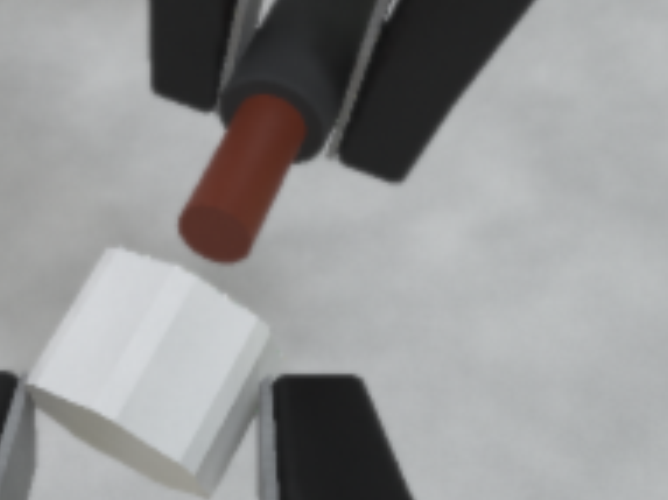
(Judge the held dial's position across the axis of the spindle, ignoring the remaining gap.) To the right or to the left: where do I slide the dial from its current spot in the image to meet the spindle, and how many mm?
To the left, 1.2 mm
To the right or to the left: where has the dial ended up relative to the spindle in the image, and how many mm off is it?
To the right, 1.2 mm
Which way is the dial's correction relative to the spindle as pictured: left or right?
Left
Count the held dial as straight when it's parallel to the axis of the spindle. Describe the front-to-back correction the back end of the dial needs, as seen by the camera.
Leaning toward the camera
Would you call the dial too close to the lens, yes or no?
Yes
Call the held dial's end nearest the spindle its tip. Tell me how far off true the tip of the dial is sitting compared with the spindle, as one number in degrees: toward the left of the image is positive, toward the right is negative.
-2.9°
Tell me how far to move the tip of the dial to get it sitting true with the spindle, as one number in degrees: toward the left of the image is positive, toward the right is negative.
2.9°
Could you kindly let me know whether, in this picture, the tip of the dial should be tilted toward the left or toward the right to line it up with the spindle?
The tip should be tilted toward the left.
